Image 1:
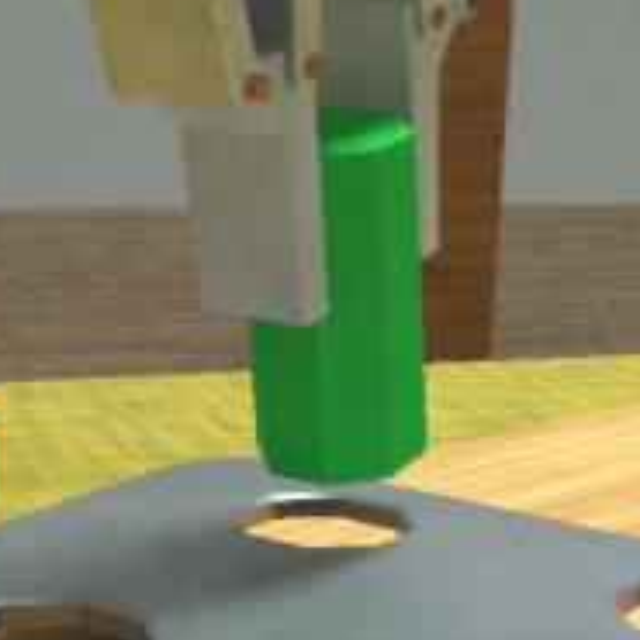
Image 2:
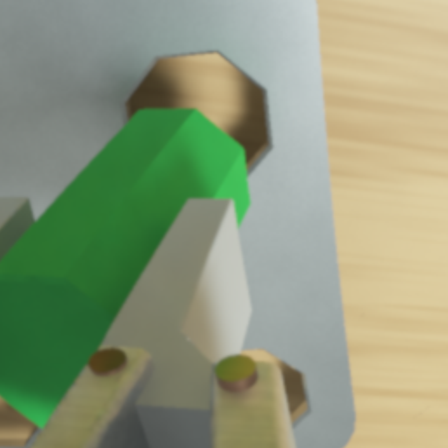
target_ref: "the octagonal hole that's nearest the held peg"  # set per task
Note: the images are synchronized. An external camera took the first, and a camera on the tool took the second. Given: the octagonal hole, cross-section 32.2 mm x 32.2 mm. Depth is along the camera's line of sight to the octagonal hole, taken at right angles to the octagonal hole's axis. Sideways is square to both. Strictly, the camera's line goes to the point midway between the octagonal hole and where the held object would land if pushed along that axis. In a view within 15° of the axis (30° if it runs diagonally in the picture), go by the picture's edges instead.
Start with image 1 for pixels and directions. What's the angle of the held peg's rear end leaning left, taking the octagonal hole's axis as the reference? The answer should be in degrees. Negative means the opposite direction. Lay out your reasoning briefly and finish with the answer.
Tip at (342, 451)
50 mm back along its center line: (327, 199)
If it were straight, that would be at (354, 190)
The difference has a component of 26.8 px left
At about 5.52 px/mm, that's 26.8 / 5.52 = 4.9 mm
Its rear end leans asin(4.9 / 50) = 6° that way, so its tip points right
Final answer: 6
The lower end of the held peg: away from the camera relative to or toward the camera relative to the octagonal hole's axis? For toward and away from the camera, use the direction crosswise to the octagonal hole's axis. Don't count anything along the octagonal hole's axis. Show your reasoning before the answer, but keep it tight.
Image 1: tip at (342, 451), octagonal hole at (324, 518)
Image 2: tip at (179, 175), octagonal hole at (196, 125)
Let g be the gap along the axis, d the offset away from image 1's camera, and s the offset to the right in image 1
s ≈ 2.9 mm
In image 1 it looks 12.9 mm out along the axis: 0.95 g + 0.3 d = 12.9
In image 2 it looks 10.9 mm out along the axis: 0.39 g - 0.78 d + 0.49 s = 10.9
Solving: g = 15.0 mm, d = -4.6 mm
Final answer: Toward
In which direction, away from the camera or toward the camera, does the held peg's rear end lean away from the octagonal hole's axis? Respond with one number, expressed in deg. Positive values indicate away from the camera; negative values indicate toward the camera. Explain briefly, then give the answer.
If it were straight, the held peg would be seen about 75° from end-on
It's seen about 66° from end-on
Its rear end leans 75 - 66 = 9° toward the camera, so its tip points away from the camera
Final answer: -9
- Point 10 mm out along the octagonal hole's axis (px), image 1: (326, 469)
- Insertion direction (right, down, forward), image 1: [-0.05, 0.97, 0.26]
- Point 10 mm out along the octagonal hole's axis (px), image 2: (190, 143)
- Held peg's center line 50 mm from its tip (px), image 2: (86, 314)
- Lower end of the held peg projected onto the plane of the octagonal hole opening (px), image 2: (188, 146)
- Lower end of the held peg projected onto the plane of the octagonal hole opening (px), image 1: (338, 526)
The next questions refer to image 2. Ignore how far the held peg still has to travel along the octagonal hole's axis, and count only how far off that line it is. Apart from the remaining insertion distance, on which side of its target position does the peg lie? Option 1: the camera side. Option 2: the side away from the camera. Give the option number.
2
